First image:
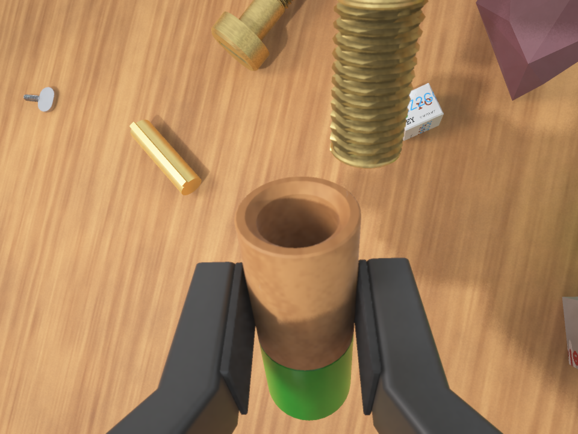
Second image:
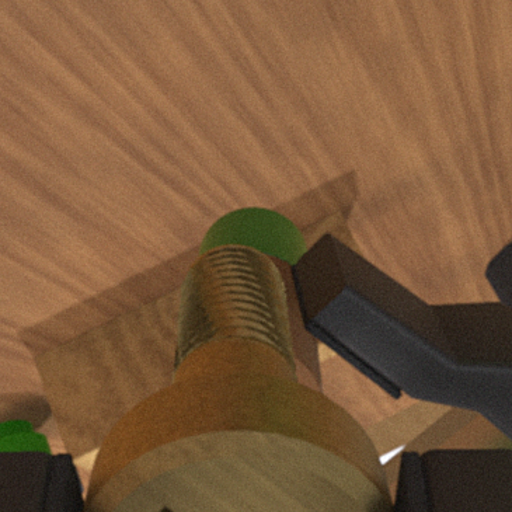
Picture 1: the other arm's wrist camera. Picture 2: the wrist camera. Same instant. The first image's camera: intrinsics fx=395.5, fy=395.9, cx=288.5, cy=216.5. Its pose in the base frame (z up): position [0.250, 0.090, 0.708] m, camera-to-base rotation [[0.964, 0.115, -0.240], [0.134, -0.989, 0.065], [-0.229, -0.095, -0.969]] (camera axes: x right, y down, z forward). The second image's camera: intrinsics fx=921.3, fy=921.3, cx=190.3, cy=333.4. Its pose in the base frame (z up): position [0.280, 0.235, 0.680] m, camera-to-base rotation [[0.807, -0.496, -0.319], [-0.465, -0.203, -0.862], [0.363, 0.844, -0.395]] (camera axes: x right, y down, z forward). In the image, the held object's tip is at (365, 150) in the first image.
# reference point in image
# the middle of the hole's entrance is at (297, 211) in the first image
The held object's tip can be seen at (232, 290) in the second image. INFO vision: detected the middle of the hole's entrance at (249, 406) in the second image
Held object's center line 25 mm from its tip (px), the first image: (377, 30)
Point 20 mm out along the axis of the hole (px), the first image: (290, 116)
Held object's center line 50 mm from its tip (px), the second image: (236, 487)
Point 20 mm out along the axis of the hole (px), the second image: (247, 478)
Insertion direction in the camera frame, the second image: [0.07, -0.45, 0.89]
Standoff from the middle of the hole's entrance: 2.9 mm
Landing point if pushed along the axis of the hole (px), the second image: (233, 282)
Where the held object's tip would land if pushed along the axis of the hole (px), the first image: (364, 161)
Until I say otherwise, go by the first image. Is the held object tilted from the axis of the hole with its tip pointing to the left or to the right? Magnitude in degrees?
Left, 1.6 degrees
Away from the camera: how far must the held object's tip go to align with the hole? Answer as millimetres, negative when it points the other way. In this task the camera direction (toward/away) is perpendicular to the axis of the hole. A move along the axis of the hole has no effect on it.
-17.9
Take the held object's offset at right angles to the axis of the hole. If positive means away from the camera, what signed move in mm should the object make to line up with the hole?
-17.9 mm
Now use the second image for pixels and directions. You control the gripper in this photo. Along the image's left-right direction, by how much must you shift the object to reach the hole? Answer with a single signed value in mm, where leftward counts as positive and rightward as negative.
-3.5 mm
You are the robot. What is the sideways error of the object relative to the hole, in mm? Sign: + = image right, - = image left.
-3.5 mm
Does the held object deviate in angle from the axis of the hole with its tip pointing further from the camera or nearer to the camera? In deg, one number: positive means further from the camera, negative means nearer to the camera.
+0.1
